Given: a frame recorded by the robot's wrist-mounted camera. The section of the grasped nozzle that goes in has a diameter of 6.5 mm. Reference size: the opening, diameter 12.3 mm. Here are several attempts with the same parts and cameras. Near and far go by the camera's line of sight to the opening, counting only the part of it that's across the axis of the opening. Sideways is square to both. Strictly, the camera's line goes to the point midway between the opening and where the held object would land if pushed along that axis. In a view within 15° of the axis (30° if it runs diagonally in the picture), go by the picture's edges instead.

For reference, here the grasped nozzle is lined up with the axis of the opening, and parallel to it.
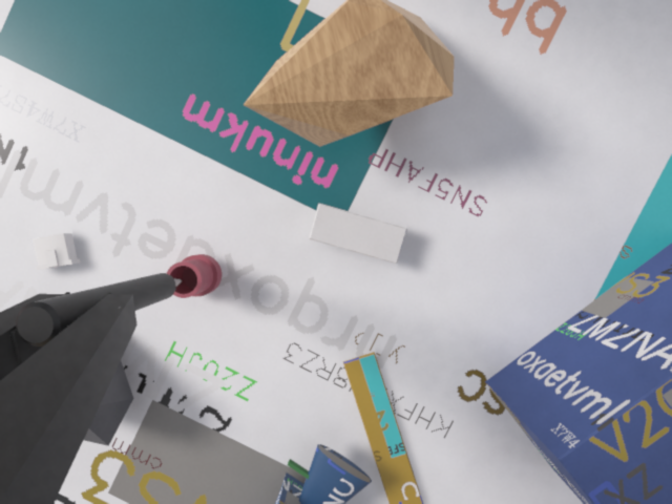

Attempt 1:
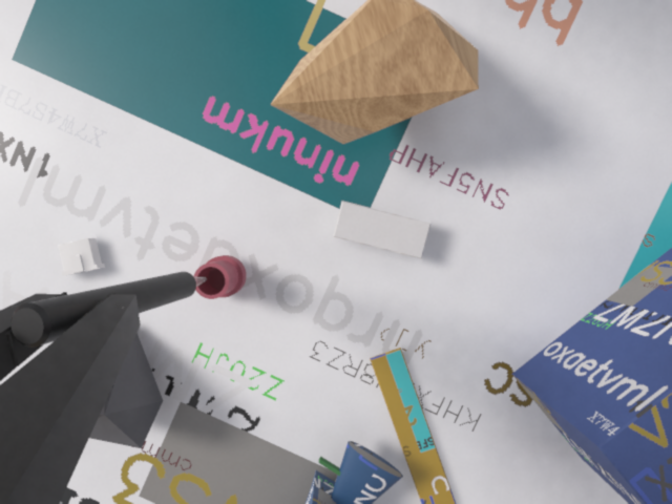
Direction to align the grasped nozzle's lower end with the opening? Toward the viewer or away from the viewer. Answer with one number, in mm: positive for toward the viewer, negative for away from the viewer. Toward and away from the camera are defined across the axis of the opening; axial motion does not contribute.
+0.3

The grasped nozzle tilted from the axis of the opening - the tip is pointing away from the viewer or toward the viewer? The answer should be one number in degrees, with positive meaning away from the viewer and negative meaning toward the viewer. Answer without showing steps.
-8
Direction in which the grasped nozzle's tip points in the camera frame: [0.16, -0.06, 0.99]

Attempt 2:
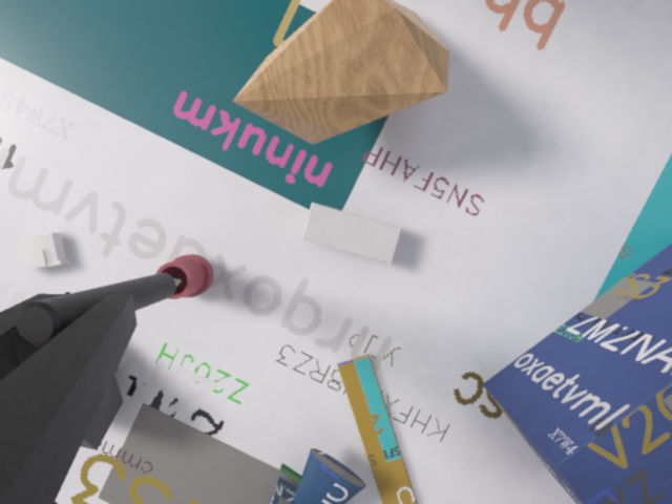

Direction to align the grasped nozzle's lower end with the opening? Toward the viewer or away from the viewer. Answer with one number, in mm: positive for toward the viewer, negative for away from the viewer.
-2.7

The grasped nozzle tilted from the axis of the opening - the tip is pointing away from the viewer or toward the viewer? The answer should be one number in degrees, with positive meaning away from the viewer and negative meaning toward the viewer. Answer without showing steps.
0

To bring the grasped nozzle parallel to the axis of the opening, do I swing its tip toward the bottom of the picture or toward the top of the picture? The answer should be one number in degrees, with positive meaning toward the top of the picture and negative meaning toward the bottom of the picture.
0
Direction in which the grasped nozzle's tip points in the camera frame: [0.02, -0.05, 1.00]

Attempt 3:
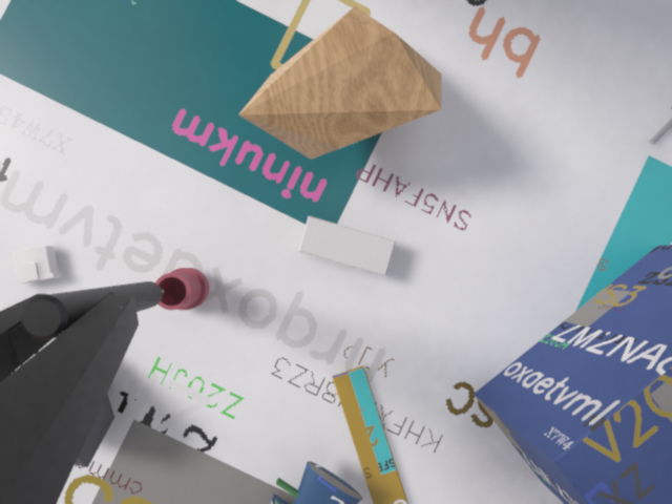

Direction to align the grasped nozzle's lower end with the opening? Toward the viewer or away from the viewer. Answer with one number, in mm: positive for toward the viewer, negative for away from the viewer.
+3.4

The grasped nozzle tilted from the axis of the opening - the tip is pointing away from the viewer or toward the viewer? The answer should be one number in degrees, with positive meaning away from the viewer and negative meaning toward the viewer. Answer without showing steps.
+2

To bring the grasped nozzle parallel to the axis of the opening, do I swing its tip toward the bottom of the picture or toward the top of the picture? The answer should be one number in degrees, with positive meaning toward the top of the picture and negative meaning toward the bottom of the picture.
-1
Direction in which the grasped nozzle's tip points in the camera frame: [-0.07, 0.01, 1.00]

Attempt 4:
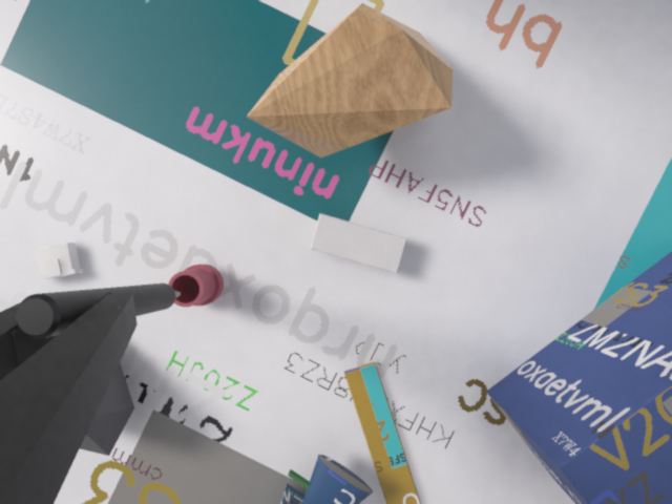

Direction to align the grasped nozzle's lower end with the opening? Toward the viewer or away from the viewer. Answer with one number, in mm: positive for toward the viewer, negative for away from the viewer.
+0.9

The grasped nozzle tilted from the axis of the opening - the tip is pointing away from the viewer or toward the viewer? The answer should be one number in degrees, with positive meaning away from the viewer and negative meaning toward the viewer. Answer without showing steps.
+1

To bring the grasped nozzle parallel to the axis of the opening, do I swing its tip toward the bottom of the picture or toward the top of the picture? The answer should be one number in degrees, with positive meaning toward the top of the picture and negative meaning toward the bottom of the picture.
+3
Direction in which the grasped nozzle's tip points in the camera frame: [0.02, 0.03, 1.00]

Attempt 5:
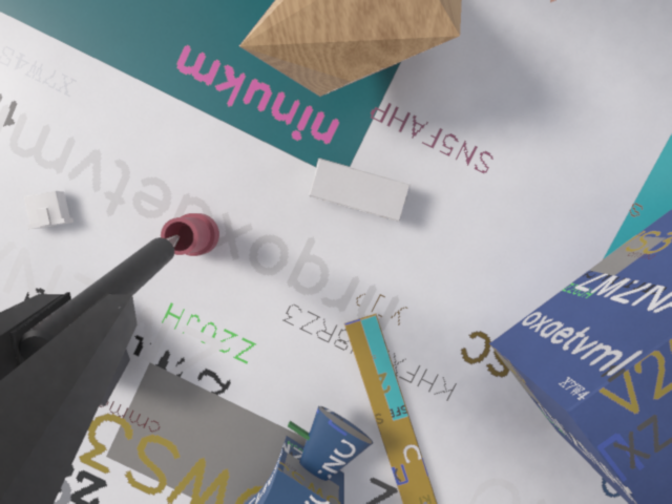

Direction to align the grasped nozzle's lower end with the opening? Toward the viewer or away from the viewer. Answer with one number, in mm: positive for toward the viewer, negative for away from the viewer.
0.0

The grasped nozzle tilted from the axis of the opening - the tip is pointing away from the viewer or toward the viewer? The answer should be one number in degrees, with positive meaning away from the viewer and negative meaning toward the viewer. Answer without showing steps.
-2

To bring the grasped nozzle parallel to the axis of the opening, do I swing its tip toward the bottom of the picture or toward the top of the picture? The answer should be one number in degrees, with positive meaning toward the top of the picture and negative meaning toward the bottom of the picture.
-14
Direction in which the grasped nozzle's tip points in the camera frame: [0.03, -0.32, 0.95]

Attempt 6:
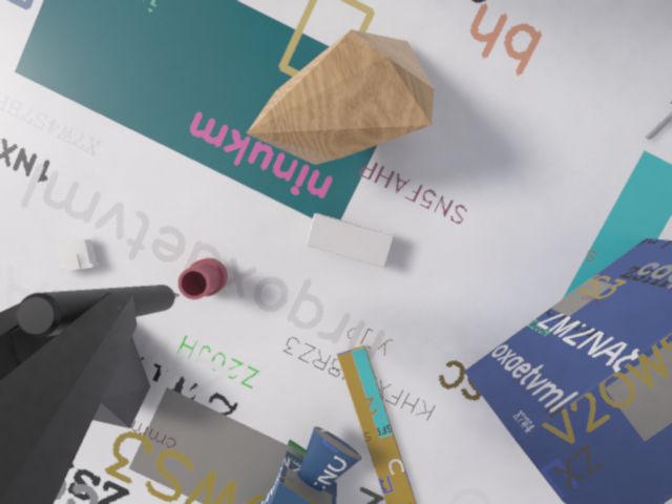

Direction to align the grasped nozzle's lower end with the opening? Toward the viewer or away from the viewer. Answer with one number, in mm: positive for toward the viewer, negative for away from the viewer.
-2.4

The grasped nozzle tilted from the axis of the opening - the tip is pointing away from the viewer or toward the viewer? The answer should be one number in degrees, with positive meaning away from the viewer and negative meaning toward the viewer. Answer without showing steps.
+4

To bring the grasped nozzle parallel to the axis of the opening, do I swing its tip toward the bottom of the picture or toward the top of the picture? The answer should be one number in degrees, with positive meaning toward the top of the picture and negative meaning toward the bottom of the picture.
+7
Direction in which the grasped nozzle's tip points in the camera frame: [0.02, 0.04, 1.00]

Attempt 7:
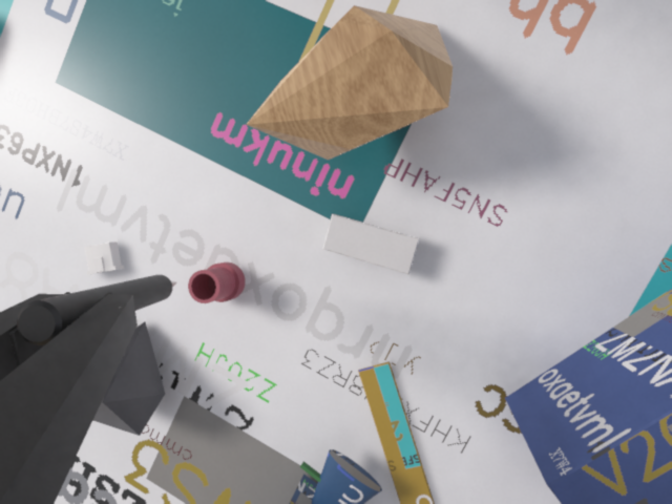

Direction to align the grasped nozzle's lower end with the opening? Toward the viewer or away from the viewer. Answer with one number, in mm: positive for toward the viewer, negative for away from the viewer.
+1.4

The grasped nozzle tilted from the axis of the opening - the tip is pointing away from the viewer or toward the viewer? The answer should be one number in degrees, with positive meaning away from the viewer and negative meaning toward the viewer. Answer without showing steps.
+11
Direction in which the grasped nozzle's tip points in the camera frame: [0.00, -0.04, 1.00]
